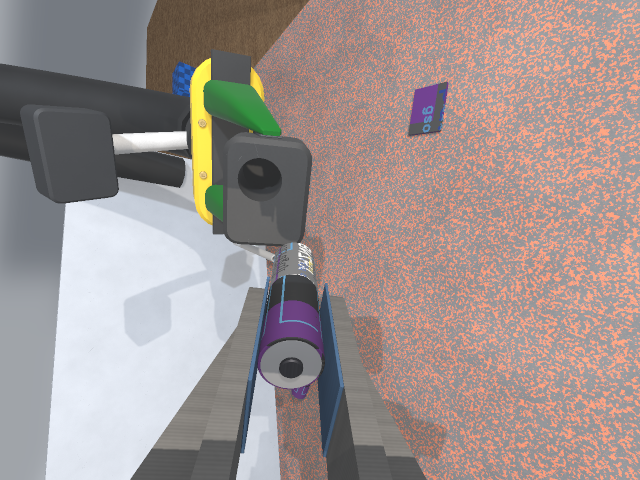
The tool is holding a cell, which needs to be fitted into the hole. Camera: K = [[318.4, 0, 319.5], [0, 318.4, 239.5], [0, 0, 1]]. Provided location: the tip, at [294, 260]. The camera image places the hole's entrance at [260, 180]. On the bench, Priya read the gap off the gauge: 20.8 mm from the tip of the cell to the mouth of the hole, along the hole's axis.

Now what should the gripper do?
Swing the cell's tail end 3.5° to the right, pivoting on its tip. Shift the cell 12.8 mm to the left and 23.7 mm nearer to the camera. Then push it straight in.
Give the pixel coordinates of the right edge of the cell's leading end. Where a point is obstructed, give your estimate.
[314, 261]
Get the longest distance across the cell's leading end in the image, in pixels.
40
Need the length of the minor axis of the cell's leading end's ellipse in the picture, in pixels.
36
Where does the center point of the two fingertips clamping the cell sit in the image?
[293, 308]
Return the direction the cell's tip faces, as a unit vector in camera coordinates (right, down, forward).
[-0.06, -0.38, 0.92]
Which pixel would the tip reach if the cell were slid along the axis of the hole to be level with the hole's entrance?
[292, 238]
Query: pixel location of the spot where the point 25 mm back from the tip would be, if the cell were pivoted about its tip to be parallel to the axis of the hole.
[298, 299]
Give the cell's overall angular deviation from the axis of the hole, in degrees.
3.5
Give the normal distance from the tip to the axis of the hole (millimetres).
27.0
